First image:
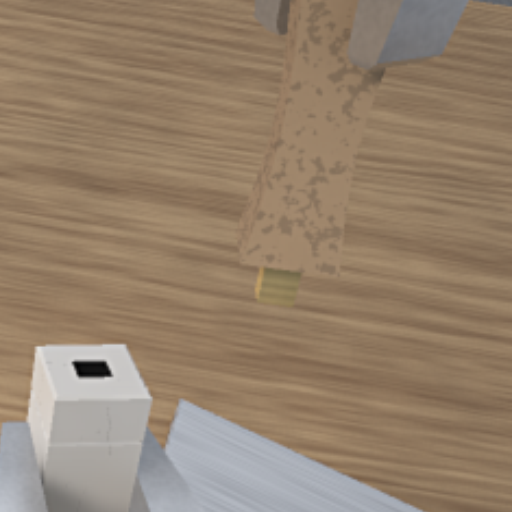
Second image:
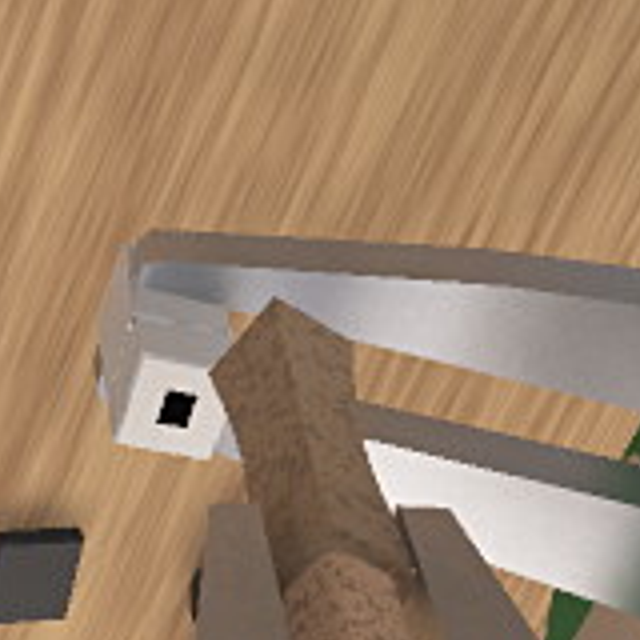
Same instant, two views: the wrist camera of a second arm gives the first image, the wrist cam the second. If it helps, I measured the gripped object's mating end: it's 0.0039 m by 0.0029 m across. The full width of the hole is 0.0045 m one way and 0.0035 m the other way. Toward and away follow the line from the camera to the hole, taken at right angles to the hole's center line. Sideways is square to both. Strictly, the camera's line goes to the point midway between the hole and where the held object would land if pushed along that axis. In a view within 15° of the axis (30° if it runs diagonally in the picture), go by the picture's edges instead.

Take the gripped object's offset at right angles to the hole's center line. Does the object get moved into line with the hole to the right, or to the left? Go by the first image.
left
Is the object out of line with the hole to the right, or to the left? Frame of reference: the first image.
right
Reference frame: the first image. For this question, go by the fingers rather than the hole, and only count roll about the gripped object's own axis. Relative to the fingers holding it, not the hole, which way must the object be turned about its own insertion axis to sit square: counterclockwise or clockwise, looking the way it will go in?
Counterclockwise
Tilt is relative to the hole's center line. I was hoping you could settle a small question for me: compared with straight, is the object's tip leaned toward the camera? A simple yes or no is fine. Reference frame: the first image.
Yes
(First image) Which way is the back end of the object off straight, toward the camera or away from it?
Away from the camera, by 2°.
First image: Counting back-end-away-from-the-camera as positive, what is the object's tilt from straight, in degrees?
2 degrees
